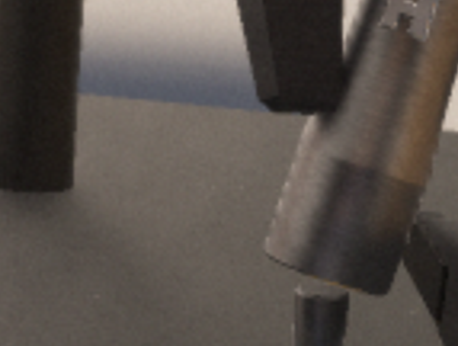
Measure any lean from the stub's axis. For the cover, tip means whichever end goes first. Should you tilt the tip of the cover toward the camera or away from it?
away
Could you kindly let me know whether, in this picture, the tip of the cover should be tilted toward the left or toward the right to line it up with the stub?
The tip should be tilted toward the right.
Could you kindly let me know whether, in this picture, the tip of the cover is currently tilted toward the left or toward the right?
The tip is tilted toward the left.
